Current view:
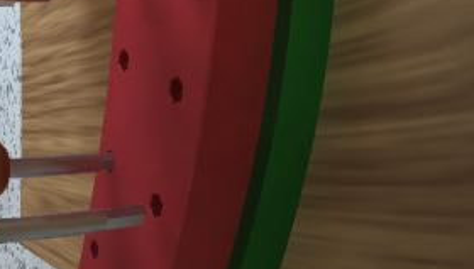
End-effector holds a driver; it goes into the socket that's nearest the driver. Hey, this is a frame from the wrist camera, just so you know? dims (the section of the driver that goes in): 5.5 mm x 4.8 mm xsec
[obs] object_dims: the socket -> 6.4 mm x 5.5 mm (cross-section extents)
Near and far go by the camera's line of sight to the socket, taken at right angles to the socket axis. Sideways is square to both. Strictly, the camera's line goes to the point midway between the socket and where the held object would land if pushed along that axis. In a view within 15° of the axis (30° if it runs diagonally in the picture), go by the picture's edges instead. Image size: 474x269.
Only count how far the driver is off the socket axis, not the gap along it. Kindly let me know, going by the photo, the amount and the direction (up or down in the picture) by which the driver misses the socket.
Down, 1 mm

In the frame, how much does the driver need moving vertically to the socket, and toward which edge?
1 mm, toward the top edge

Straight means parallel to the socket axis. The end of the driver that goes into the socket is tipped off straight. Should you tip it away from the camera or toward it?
toward

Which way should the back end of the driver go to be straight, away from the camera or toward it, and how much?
Away from the camera, 2 degrees.

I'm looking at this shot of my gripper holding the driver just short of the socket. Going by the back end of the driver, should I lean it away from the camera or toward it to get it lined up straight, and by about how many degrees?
Away from the camera, 2°

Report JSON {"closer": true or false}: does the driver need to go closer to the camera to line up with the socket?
{"closer": false}

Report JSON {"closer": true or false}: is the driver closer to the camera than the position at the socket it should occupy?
{"closer": true}

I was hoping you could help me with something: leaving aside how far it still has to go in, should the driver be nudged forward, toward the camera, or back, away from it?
back
